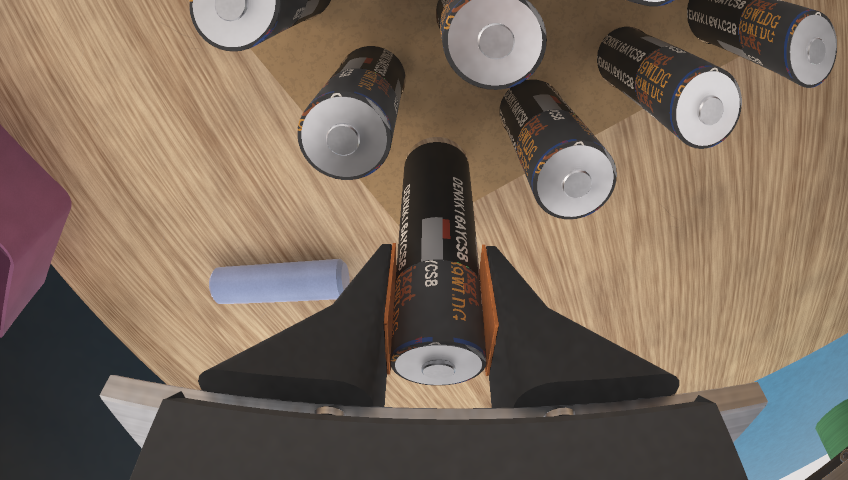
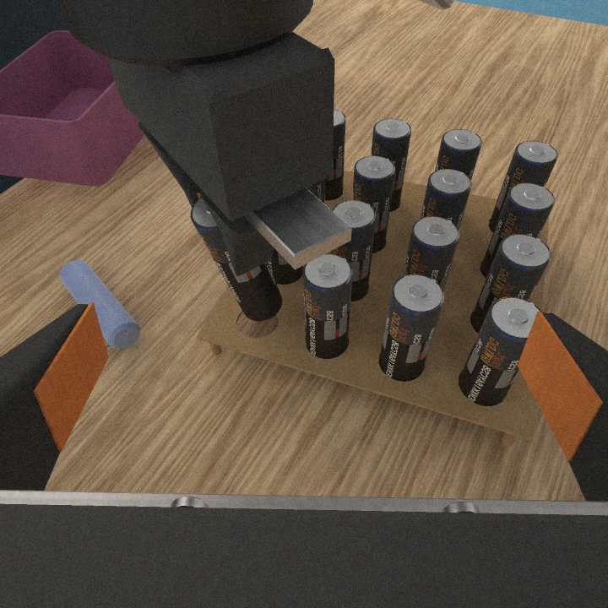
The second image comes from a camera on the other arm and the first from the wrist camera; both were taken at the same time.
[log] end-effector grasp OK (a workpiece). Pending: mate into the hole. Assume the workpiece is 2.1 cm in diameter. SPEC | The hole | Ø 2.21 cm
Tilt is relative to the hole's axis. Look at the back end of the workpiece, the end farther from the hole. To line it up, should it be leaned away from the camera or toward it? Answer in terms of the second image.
Away
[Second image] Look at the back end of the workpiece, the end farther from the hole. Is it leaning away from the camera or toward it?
Toward it
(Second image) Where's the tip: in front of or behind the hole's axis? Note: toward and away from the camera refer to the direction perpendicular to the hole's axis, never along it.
Behind
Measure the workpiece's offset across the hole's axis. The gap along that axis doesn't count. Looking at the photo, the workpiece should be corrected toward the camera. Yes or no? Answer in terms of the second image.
Yes
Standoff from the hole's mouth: 10.6 mm
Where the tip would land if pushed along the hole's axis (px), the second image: [264, 316]
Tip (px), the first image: [436, 168]
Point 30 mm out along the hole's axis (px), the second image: [251, 282]
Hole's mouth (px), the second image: [257, 320]
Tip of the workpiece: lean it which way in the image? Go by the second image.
Left
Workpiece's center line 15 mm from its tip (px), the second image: [254, 287]
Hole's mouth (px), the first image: [436, 166]
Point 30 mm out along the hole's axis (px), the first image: [438, 210]
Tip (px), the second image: [262, 303]
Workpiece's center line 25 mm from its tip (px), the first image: [437, 221]
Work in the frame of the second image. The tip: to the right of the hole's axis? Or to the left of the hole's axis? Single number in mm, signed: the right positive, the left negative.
3.8
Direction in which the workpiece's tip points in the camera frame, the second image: [0.20, 0.53, 0.82]
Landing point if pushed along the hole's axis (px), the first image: [436, 154]
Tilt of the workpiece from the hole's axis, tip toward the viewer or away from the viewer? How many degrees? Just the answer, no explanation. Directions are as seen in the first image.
Toward, 11.1°
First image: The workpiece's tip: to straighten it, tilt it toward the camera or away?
Away, by 11.1°.
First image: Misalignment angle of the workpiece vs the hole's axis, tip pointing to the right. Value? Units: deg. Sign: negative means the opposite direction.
0.7
